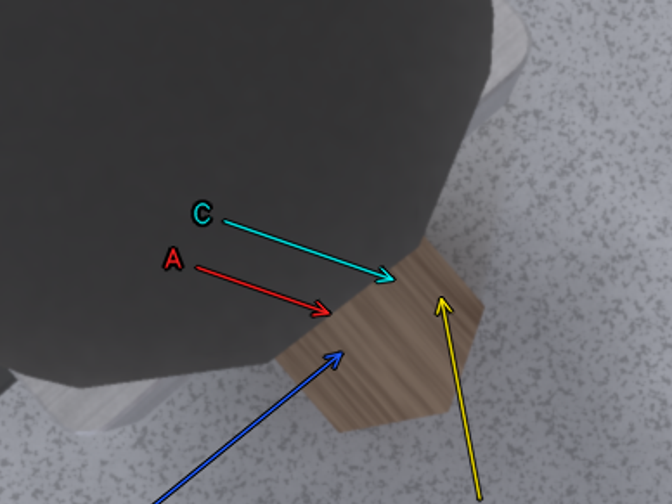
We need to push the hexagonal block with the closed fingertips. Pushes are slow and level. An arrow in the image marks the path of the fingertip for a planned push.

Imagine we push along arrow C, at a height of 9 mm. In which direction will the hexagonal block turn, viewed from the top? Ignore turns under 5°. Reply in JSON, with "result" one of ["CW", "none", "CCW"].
{"result": "CW"}
